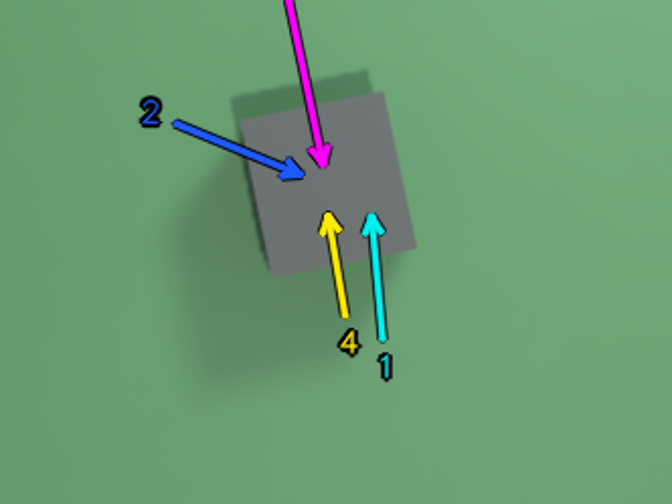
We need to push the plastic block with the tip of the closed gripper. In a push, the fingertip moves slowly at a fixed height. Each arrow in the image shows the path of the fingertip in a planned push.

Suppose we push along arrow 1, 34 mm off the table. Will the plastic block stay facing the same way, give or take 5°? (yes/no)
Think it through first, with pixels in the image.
The push goes from (382, 338) to (371, 216).
In the image, it goes mostly up.
The center of mass is at (326, 187).
The push's line passes right of the center of mass.
Pushing up, right of the center of mass, turns it counterclockwise.
Answer: no
